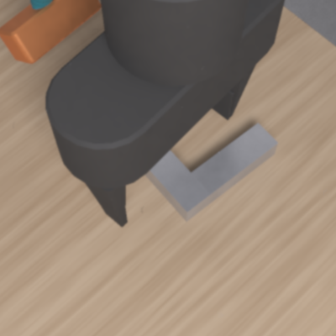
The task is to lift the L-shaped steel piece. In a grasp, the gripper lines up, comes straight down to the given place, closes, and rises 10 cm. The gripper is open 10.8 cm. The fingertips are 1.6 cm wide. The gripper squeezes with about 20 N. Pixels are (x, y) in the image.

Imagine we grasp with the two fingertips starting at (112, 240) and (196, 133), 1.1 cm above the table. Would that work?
Yes
